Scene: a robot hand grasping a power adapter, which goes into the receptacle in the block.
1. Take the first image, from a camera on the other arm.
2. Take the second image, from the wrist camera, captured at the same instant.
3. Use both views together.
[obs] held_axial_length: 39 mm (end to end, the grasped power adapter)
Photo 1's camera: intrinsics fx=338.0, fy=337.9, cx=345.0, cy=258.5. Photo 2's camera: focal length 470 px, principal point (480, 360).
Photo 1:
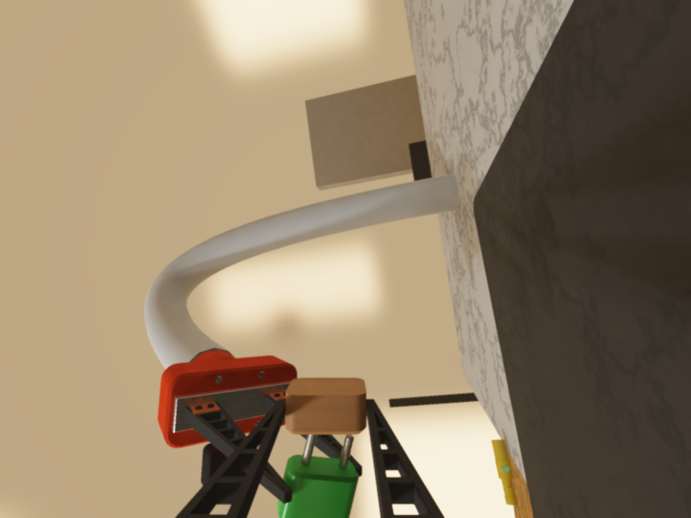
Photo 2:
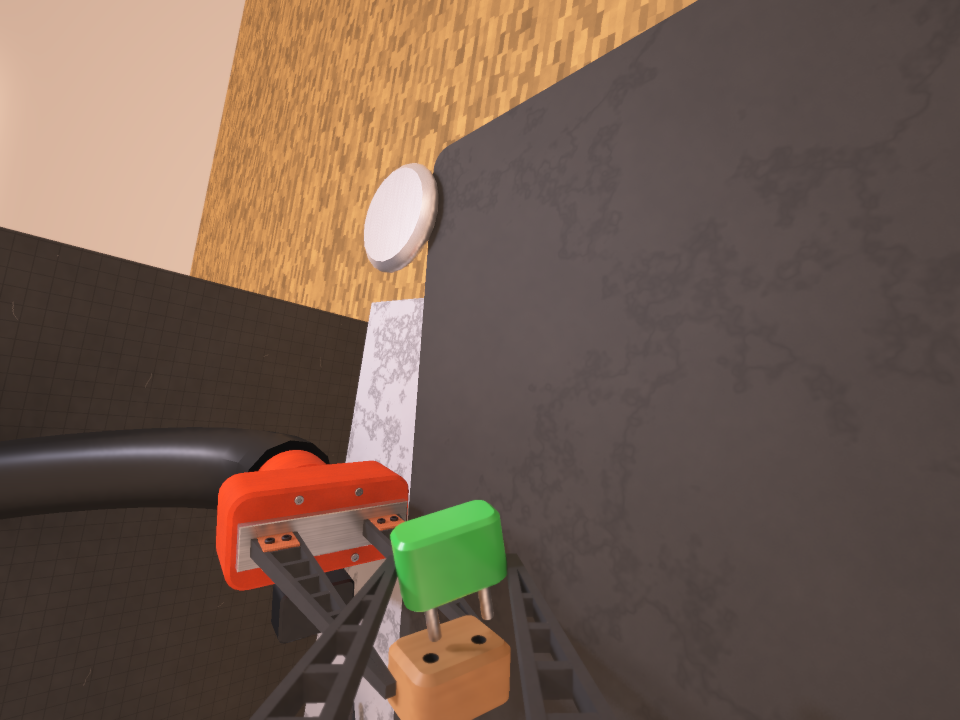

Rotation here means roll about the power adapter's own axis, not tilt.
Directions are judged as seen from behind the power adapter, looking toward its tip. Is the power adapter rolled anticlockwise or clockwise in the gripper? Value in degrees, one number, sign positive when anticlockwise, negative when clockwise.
21
